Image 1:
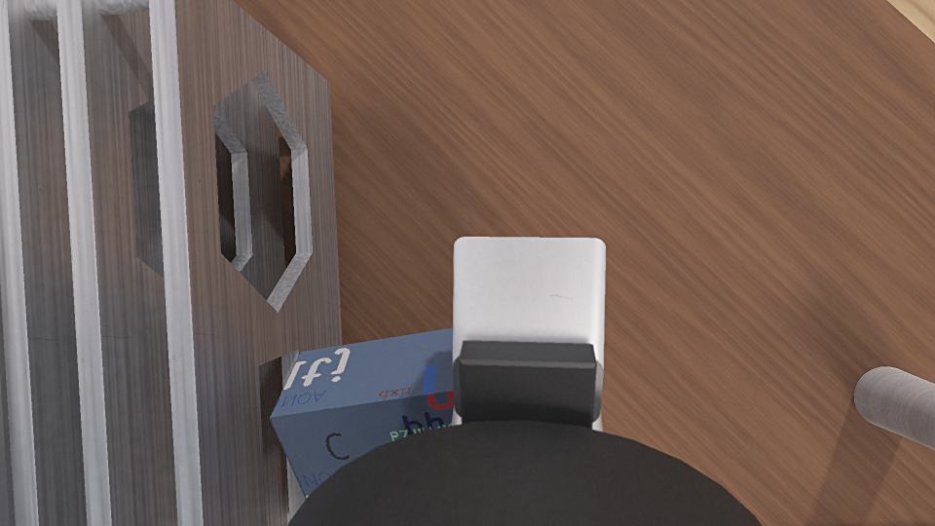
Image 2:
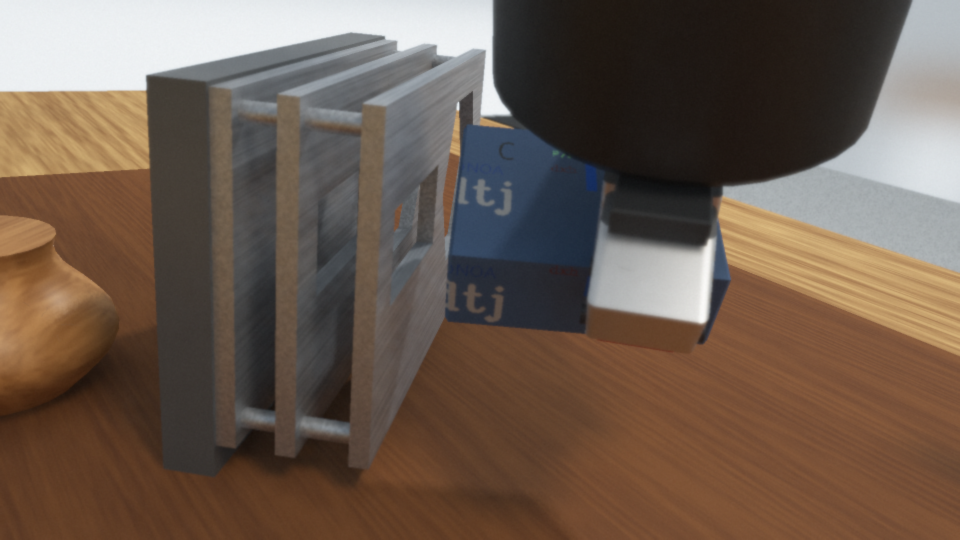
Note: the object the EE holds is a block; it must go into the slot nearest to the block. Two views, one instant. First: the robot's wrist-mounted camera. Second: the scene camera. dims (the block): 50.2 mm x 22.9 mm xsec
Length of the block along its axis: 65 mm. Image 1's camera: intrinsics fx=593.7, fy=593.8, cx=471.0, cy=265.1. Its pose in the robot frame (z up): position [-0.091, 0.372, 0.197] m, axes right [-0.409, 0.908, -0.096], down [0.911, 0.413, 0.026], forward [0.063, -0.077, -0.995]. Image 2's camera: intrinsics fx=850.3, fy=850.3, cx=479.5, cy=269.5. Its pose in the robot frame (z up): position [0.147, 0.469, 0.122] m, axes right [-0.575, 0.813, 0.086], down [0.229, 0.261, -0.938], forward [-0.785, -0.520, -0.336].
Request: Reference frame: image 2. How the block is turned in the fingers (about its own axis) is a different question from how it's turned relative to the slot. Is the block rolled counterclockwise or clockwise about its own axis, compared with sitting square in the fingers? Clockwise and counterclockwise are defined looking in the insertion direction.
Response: counterclockwise
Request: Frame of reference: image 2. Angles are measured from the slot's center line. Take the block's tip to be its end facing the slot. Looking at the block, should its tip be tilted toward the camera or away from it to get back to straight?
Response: away
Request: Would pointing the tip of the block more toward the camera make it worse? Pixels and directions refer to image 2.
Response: Yes
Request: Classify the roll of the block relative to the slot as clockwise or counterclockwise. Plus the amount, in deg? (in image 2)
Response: 26° counterclockwise
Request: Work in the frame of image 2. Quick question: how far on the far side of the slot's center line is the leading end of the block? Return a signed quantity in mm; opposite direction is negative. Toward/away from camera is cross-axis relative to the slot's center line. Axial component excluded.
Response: -1.4
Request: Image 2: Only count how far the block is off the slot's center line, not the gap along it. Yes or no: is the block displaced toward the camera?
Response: Yes
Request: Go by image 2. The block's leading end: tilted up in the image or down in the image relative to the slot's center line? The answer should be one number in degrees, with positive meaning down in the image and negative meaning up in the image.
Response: 2
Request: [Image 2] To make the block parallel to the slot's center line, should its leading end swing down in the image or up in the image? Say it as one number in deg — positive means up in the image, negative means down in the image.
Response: 2
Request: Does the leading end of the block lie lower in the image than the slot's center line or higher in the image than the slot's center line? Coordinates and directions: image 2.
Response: higher
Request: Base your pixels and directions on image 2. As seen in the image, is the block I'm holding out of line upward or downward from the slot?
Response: upward
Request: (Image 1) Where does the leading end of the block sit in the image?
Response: (318, 465)
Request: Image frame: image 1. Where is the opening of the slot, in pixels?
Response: (285, 459)
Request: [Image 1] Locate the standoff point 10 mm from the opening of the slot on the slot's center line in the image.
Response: (324, 458)
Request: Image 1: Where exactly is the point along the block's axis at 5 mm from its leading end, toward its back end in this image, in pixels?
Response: (338, 463)
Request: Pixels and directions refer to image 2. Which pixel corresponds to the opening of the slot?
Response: (416, 229)
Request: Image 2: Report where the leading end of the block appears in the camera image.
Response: (454, 218)
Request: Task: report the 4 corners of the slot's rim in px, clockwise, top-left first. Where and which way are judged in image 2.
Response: (438, 164), (432, 243), (389, 306), (395, 210)
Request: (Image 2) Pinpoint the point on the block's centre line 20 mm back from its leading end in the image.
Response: (532, 225)
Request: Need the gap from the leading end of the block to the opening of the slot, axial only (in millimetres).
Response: 9.8
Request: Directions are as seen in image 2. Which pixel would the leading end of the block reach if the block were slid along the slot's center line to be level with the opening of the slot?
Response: (417, 213)
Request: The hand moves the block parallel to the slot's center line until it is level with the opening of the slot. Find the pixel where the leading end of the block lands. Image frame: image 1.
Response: (278, 466)
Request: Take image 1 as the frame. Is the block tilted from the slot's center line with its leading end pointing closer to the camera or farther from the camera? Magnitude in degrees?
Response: 2° farther
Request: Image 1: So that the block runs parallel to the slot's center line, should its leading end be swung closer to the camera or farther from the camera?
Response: closer
